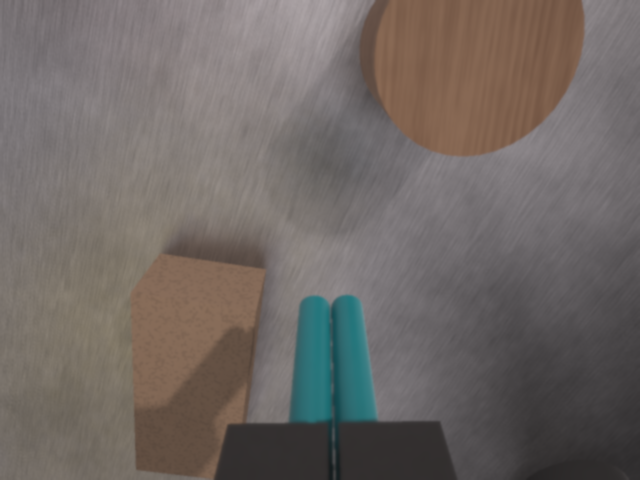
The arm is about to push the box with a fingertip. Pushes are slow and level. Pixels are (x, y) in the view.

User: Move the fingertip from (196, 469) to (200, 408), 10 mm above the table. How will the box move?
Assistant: It slides along with almost no turn.
